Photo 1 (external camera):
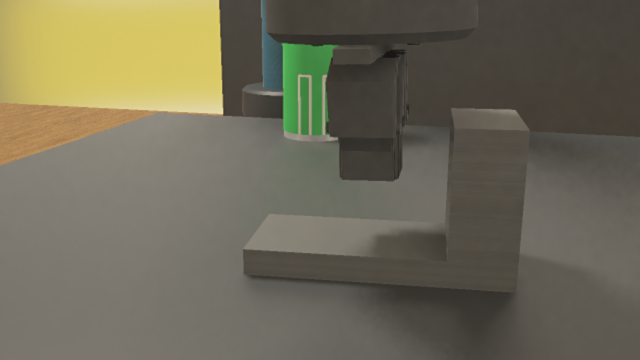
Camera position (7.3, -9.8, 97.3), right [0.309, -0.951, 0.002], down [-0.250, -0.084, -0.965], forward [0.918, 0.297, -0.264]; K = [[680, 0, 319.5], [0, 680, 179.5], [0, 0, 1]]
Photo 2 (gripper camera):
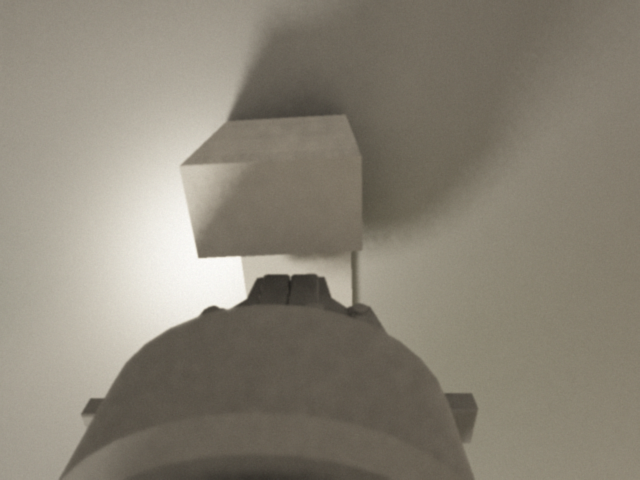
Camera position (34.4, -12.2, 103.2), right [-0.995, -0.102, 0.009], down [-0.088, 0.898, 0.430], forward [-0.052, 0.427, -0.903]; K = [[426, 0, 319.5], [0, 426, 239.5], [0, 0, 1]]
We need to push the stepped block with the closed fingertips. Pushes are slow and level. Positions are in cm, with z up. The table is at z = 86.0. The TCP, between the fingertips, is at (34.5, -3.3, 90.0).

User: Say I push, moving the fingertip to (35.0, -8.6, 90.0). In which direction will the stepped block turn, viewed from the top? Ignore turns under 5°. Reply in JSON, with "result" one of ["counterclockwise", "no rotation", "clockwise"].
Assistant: {"result": "no rotation"}

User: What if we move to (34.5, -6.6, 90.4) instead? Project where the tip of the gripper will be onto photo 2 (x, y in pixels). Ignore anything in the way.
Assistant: (298, 224)

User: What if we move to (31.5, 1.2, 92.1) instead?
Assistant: (359, 441)

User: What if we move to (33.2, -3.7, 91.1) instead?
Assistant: (326, 313)

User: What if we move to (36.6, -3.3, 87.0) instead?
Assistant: (246, 259)

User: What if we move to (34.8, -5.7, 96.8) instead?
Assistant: (267, 392)

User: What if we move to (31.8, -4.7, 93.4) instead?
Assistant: (383, 334)

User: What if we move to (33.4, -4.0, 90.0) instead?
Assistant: (322, 288)

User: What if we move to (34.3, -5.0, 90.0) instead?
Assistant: (300, 261)
